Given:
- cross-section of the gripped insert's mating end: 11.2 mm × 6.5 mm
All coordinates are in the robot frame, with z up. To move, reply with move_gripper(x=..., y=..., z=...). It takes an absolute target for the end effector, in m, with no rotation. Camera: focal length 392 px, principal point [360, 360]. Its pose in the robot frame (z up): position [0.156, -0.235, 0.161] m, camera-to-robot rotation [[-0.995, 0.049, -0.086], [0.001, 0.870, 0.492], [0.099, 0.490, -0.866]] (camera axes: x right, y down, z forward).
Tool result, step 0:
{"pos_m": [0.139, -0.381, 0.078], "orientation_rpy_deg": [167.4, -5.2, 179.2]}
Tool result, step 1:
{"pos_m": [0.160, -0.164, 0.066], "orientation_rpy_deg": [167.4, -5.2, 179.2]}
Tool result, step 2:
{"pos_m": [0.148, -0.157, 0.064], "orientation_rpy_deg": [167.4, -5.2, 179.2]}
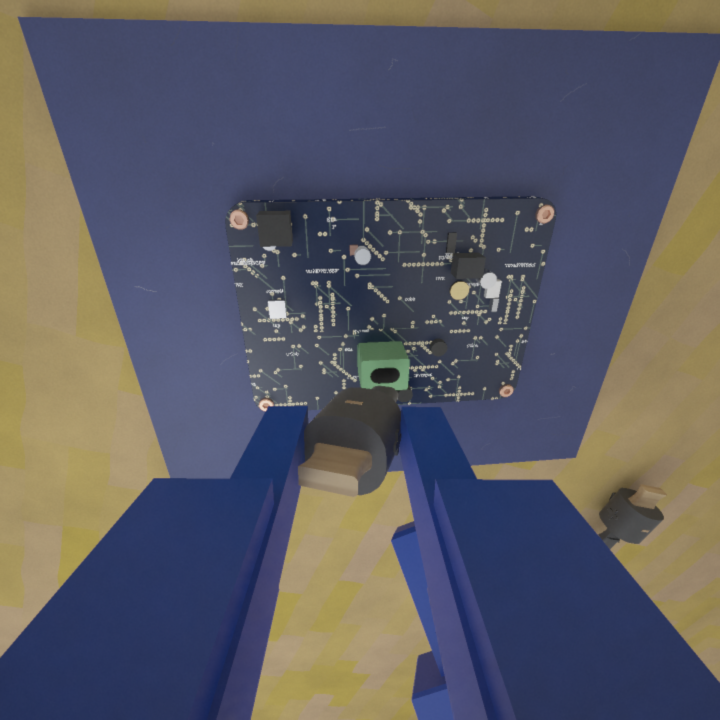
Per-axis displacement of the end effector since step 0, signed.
[0.009, 0.224, -0.014]
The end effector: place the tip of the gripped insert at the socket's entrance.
move_gripper(x=0.147, y=-0.159, z=0.054)
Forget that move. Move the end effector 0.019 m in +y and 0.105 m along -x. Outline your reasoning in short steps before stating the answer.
Now at [0.148, -0.157, 0.064]
Move by [-0.105, 0.019, 0.000]
x: 0.148 - 0.105 = 0.043
y: -0.157 + 0.019 = -0.138
z: 0.064 + 0.000 = 0.064
Final answer: move_gripper(x=0.043, y=-0.138, z=0.064)
